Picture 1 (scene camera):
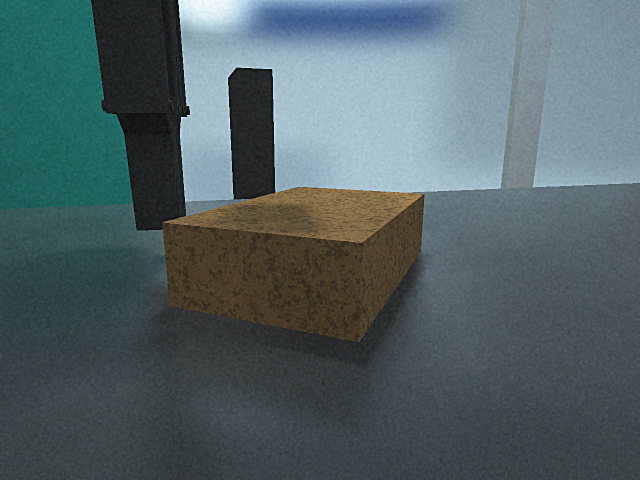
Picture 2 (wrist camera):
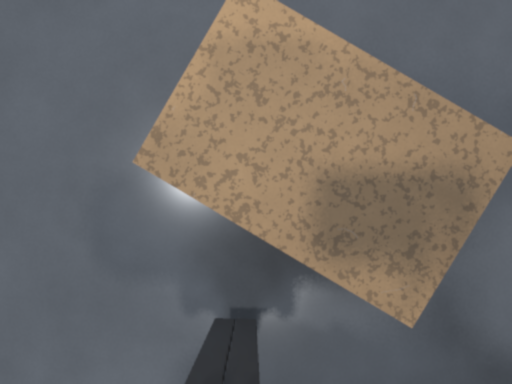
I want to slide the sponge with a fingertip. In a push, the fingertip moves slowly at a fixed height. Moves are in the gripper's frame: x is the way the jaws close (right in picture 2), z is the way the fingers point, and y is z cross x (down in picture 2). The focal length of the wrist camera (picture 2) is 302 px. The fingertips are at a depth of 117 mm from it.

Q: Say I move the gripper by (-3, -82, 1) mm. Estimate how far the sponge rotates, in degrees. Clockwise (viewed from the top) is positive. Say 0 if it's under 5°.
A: 32
